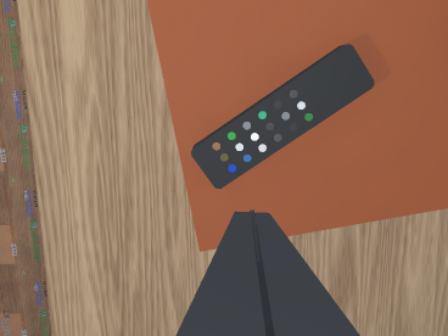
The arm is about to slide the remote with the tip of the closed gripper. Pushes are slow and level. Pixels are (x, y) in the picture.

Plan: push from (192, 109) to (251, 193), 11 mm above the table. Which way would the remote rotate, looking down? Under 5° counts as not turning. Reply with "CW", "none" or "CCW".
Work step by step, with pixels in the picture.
In the picture, it goes mostly down.
The center of mass is at (280, 117).
The push's line passes left of the center of mass.
Pushing down, left of the center of mass, turns it counterclockwise.
Answer: CCW
